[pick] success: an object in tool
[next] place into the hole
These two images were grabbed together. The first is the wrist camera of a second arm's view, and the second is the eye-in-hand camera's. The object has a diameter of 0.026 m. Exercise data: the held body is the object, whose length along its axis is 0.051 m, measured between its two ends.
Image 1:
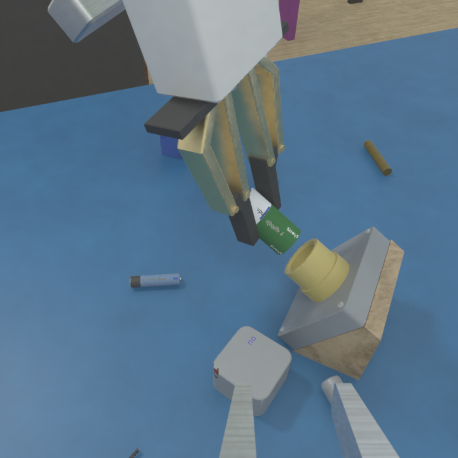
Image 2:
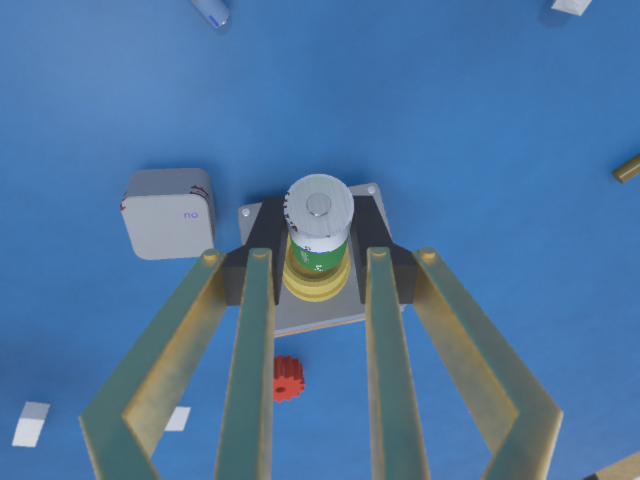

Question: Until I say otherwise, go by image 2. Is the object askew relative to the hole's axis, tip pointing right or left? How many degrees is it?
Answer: 0°
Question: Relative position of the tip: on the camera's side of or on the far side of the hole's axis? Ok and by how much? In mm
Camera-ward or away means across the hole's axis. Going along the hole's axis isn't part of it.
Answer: 0.1 mm to the far side
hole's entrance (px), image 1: (300, 256)
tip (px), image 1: (289, 242)
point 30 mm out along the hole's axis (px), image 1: (271, 231)
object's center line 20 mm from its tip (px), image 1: (270, 225)
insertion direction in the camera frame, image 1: [0.75, 0.65, 0.12]
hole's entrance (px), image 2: (313, 252)
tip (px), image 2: (319, 245)
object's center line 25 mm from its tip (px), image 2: (319, 227)
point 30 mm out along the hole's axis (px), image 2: (312, 234)
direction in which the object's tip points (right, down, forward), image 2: [0.00, 0.32, 0.95]
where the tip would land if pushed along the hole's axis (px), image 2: (319, 252)
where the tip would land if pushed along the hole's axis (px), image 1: (301, 253)
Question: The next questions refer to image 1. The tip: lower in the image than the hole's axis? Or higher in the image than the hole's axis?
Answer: higher
